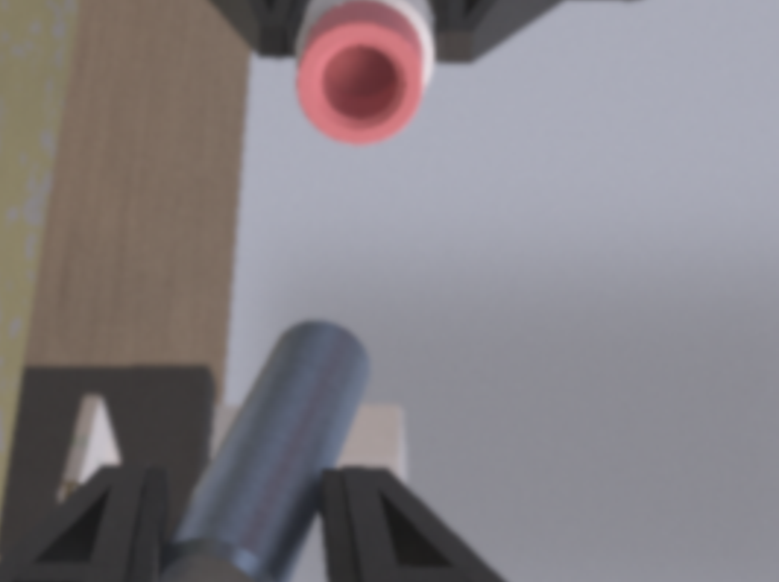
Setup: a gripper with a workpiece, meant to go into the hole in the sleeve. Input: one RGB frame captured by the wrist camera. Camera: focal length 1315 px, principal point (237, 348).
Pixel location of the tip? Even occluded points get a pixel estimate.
(322, 361)
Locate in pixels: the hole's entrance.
(359, 84)
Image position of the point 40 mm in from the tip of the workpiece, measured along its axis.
(227, 566)
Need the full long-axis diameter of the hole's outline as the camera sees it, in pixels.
77 px
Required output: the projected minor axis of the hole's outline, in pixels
75 px
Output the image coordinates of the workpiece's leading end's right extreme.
(362, 371)
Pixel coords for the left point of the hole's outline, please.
(320, 79)
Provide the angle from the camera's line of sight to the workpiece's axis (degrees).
30 degrees
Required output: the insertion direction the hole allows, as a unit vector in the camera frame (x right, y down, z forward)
[0.13, -0.47, 0.87]
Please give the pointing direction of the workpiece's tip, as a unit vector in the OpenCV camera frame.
[0.26, -0.44, 0.86]
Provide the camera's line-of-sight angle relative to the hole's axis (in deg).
17 degrees
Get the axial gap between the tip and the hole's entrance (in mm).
67.9 mm
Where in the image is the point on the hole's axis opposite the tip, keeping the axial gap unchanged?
(327, 267)
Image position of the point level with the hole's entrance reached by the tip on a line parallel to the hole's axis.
(354, 157)
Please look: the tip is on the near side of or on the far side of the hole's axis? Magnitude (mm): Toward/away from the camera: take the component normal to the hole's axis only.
far side, 11.8 mm
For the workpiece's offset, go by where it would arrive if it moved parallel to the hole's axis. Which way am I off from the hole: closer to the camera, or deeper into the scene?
Deeper into the scene.
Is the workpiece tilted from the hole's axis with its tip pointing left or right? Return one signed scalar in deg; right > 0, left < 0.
+8
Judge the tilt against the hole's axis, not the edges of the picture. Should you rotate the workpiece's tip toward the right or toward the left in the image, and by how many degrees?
Toward the left, 8°
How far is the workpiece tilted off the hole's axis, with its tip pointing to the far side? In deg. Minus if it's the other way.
0
